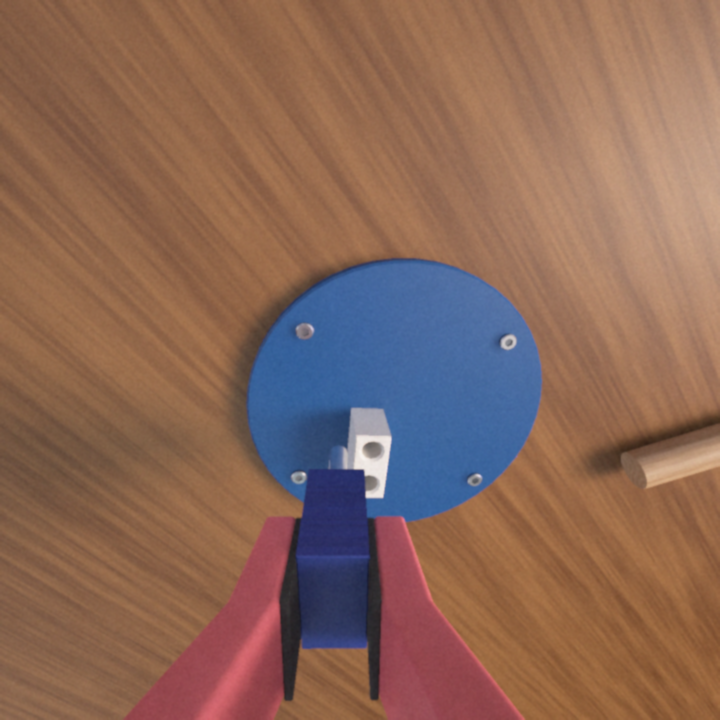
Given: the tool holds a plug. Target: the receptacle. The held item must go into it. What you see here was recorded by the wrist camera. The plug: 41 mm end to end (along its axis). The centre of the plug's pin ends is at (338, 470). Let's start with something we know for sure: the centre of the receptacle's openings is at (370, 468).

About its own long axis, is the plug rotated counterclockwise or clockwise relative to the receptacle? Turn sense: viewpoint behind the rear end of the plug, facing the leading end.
counterclockwise
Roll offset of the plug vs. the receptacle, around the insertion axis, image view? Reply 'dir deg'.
ccw 4
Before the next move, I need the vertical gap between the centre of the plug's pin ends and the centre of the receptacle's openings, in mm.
4.8 mm
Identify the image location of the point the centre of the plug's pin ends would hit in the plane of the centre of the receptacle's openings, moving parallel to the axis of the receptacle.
(337, 460)
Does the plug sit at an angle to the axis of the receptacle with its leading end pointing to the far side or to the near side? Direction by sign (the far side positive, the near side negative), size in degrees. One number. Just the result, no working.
1
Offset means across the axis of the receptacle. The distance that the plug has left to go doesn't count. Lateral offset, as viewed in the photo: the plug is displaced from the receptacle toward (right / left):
Left
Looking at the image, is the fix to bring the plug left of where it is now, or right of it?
The fix is to bring it right.
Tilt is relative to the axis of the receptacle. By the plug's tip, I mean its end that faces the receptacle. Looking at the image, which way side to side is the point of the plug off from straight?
Right
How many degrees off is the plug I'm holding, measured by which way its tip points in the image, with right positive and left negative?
4°
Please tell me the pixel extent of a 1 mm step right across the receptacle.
3.4
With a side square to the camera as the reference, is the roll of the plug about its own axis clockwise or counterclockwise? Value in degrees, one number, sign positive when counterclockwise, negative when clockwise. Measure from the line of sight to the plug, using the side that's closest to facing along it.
2
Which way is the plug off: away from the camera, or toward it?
toward
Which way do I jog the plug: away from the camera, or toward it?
away
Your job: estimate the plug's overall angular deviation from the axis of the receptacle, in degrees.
4°
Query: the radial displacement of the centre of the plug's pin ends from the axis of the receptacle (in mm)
10.1 mm
